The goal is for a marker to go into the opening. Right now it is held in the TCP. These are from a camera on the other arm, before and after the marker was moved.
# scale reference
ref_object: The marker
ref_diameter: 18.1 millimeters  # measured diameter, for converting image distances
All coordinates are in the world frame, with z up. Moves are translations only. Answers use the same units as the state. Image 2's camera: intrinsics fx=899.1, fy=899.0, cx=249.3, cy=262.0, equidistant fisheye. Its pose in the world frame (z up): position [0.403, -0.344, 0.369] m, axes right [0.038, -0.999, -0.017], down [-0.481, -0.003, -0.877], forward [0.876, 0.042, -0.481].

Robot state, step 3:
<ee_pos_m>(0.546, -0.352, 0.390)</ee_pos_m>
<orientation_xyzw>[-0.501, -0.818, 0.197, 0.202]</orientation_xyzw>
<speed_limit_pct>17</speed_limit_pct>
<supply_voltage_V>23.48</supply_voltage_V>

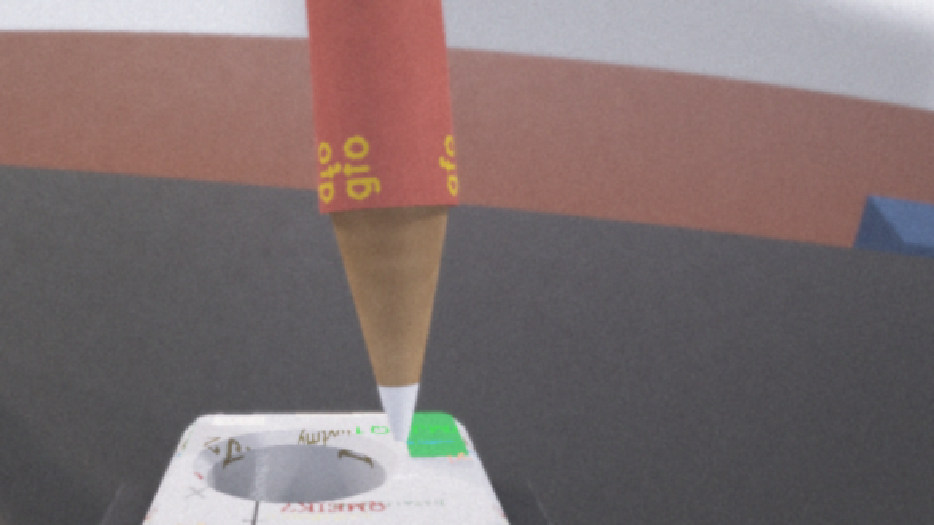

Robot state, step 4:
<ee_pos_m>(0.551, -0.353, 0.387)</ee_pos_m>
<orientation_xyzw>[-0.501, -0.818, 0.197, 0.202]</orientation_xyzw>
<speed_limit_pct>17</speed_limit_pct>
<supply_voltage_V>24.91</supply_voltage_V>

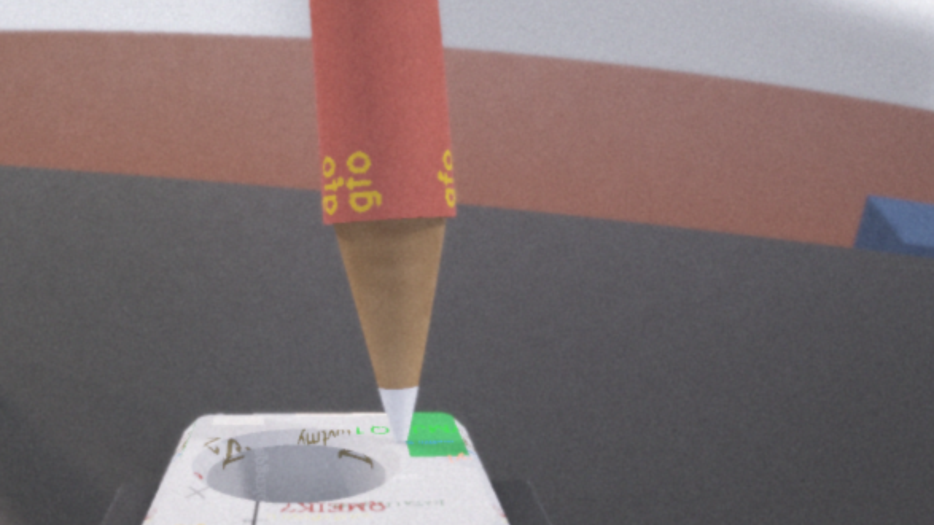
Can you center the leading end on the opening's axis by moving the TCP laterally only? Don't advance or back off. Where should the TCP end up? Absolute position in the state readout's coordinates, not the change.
(0.544, -0.338, 0.389)

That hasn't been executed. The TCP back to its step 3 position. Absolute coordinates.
(0.546, -0.352, 0.390)

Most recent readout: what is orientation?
[-0.501, -0.818, 0.197, 0.202]

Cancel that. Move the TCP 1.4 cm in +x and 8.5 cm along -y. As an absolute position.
(0.565, -0.438, 0.387)
